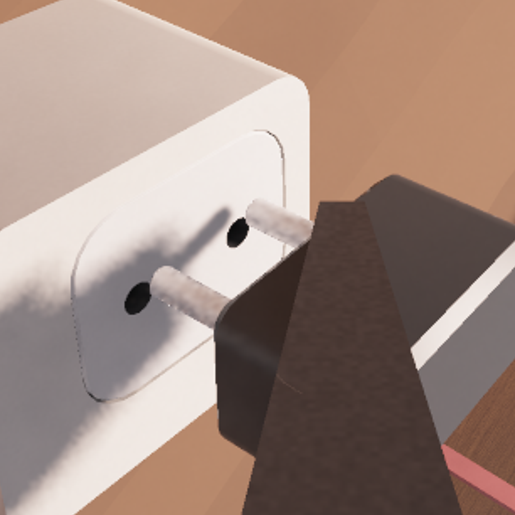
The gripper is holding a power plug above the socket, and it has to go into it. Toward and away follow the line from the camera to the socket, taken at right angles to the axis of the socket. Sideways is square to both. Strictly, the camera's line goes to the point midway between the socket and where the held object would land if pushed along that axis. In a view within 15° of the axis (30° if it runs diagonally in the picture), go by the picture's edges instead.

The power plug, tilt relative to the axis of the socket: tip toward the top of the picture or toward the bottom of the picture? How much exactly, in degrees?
Down, 2°
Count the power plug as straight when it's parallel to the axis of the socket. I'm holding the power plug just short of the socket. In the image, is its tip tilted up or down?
Down
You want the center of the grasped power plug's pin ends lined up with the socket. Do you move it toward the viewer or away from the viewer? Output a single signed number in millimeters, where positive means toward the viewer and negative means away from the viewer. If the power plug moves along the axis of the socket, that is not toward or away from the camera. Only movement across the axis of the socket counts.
-4
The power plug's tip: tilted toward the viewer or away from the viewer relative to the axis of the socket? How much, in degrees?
Toward, 3°
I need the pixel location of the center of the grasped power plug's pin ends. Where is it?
[207, 243]
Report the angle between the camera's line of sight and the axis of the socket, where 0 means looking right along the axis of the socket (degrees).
54°
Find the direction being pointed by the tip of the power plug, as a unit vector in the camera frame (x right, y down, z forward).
[-0.80, -0.32, 0.50]
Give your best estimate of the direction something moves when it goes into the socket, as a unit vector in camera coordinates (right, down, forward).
[-0.76, -0.33, 0.56]
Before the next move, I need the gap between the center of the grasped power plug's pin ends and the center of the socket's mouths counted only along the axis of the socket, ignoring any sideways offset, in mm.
4 mm
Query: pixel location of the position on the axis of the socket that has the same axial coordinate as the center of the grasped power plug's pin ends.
[208, 274]
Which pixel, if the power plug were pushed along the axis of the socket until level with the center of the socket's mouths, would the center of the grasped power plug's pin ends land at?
[189, 233]
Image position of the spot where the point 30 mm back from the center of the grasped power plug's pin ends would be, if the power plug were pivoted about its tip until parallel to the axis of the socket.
[382, 343]
